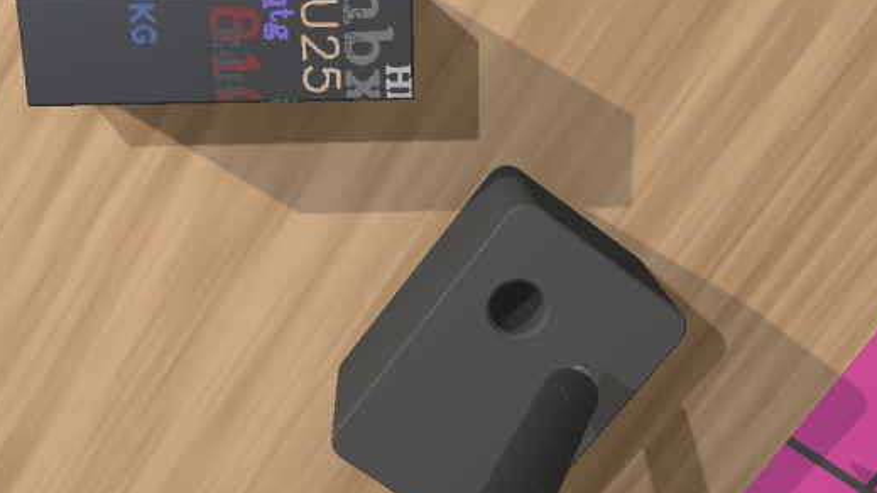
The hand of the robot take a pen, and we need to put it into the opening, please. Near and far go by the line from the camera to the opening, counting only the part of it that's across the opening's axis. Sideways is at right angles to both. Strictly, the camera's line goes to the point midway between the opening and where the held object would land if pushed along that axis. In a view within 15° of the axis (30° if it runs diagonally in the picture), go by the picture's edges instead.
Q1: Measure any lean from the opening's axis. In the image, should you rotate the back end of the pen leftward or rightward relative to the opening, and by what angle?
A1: Rightward, 19°

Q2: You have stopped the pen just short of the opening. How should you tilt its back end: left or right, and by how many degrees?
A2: Right, 19°

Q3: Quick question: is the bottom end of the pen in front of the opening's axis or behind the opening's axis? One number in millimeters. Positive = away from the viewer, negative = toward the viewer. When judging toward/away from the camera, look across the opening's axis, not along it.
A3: +10.6

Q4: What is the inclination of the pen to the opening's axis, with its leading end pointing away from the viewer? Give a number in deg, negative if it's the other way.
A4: +9

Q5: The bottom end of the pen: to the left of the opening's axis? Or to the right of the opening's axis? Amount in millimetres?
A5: right, 7.7 mm

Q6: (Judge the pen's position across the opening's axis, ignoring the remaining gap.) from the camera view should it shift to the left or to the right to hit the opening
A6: to the left
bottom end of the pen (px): [584, 366]
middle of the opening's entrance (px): [518, 309]
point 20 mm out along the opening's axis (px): [531, 347]
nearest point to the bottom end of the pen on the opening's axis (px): [526, 333]
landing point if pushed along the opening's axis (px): [572, 340]
